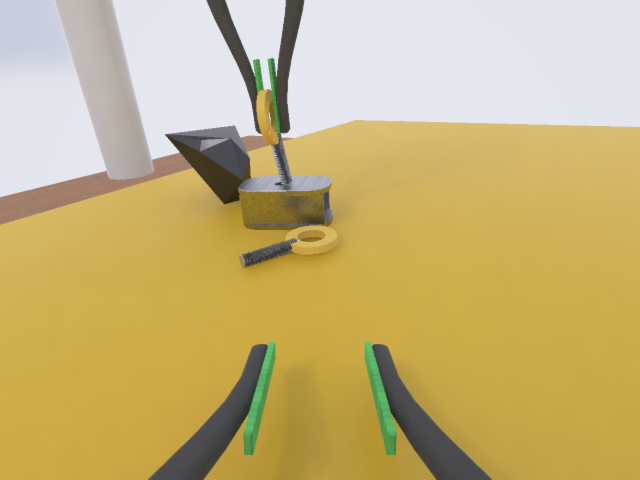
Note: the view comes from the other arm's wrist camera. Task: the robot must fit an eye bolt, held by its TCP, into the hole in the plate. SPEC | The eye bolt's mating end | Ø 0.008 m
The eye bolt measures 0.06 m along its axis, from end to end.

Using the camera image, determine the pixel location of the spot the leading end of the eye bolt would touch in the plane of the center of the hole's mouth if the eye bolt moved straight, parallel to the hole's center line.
(286, 183)
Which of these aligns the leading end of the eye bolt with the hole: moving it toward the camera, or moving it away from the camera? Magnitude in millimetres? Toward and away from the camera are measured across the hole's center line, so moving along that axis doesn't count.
Hard to tell from this view: somewhere between 6.0 mm toward and 5.0 mm away. A closer look or another angle would help.
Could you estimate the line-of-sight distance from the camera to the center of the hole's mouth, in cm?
24.8 cm
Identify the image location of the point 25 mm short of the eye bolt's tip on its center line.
(277, 147)
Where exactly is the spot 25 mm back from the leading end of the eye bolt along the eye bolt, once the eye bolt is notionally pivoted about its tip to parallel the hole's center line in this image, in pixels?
(283, 144)
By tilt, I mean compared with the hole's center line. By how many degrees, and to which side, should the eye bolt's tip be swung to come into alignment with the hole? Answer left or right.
8 degrees, left
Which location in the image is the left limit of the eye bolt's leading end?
(281, 183)
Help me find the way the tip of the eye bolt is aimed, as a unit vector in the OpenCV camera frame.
[0.17, 0.76, 0.63]
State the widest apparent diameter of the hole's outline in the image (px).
12
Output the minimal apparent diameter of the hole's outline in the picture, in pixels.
3
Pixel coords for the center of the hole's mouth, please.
(280, 183)
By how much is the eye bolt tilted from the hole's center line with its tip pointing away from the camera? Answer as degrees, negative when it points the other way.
+13
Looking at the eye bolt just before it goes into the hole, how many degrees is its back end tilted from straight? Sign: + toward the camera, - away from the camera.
+13°
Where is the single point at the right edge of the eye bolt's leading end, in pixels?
(292, 180)
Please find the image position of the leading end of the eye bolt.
(286, 181)
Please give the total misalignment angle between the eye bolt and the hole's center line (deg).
15
